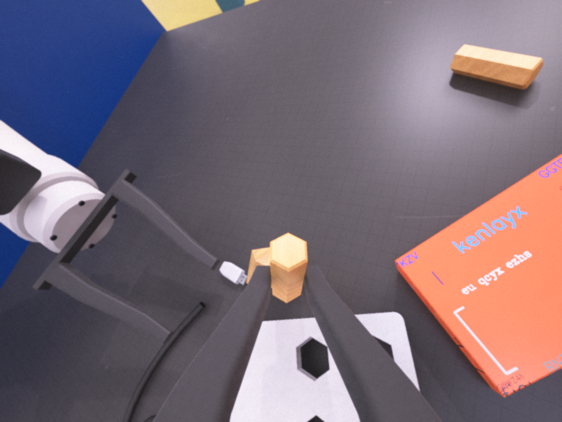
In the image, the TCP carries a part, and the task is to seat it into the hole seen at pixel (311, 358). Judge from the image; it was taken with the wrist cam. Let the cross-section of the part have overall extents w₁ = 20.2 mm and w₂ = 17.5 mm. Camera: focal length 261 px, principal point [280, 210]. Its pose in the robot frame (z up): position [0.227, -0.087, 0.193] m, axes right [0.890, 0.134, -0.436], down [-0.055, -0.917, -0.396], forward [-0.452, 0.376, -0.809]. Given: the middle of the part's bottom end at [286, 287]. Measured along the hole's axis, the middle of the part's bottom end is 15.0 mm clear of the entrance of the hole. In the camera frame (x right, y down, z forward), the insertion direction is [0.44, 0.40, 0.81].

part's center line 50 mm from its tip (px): [288, 253]
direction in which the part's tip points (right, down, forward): [0.00, 0.57, 0.82]
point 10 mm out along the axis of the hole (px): [305, 359]
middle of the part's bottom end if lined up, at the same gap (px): [302, 359]
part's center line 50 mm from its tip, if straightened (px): [243, 270]
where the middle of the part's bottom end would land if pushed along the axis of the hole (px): [295, 290]
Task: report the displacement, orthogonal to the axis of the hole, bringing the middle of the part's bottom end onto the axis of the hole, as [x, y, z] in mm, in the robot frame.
[15.4, -38.0, 0.0]
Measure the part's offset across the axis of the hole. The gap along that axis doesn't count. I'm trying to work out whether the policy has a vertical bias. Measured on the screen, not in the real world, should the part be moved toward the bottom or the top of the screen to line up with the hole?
Bottom
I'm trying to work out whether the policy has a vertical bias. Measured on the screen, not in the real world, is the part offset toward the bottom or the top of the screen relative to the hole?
Top
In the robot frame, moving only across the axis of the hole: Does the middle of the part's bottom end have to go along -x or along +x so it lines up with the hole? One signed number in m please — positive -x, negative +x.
-0.0154
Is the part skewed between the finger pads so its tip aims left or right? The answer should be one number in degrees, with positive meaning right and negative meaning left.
0
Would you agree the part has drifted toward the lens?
No
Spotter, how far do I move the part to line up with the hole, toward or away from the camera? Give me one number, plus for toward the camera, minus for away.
+15.0 mm
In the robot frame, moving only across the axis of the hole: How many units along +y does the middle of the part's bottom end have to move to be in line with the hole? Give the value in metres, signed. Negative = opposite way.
-0.0380
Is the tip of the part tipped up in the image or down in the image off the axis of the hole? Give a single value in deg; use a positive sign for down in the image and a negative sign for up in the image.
12
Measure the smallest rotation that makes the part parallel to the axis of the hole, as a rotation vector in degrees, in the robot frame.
[12, -24, 0]
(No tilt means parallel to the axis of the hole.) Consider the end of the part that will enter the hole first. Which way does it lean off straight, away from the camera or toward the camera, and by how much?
Away from the camera, 25°
